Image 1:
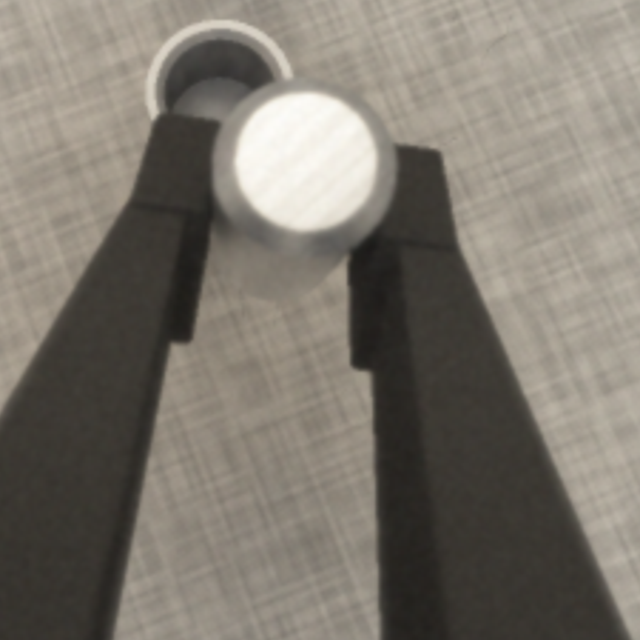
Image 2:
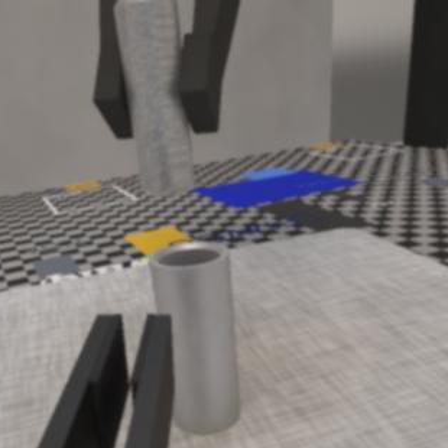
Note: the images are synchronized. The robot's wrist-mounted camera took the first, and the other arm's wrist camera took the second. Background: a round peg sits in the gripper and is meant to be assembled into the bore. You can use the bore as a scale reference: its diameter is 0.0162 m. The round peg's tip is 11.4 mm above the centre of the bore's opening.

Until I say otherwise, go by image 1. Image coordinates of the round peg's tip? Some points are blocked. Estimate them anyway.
(274, 241)
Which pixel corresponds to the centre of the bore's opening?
(220, 90)
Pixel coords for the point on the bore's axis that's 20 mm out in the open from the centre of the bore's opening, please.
(220, 45)
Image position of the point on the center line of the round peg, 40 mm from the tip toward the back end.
(299, 177)
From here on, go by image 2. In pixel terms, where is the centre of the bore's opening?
(188, 254)
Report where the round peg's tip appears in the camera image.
(169, 191)
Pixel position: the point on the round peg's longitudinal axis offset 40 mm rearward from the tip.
(148, 28)
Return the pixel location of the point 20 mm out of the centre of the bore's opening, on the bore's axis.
(179, 173)
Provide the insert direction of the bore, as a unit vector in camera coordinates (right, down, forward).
[0.08, 0.87, 0.49]
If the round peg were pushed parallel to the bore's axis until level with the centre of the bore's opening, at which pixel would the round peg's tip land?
(174, 230)
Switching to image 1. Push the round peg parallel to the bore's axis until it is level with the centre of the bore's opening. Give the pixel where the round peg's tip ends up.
(270, 253)
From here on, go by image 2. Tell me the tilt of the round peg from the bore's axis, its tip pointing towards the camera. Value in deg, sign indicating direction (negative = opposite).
0
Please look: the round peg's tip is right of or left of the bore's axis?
Left
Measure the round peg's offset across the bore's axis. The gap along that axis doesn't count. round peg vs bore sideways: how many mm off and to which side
3 mm, left
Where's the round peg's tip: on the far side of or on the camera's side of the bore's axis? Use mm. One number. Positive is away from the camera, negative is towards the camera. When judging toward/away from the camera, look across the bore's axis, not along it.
+24
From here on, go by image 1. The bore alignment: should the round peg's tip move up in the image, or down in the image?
Up
